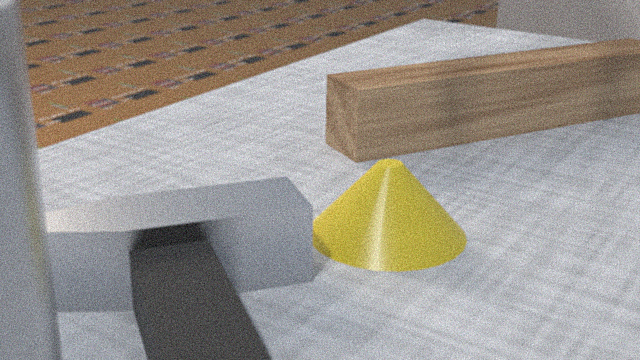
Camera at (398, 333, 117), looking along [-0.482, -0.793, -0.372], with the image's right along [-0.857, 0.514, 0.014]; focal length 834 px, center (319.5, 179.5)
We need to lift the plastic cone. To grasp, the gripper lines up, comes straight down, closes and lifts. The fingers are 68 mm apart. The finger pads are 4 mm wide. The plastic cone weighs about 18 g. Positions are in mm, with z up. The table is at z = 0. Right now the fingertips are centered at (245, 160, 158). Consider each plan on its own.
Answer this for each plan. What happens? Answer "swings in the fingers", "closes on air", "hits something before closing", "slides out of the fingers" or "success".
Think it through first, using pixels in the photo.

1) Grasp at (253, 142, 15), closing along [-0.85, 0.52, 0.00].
Open fingertips: (290, 198) and (509, 201)
Their height above the table: 15 mm
Way in: clear.
The fingers overlap it by 9 mm from their tips.
They meet a corner or a slope.
That's too steep for friction to hold.
Answer: slides out of the fingers

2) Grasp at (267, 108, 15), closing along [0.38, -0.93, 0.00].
Open fingertips: (230, 149) and (391, 196)
Their height above the table: 15 mm
Way in: a finger hits the plastic cone at (398, 167).
Answer: hits something before closing
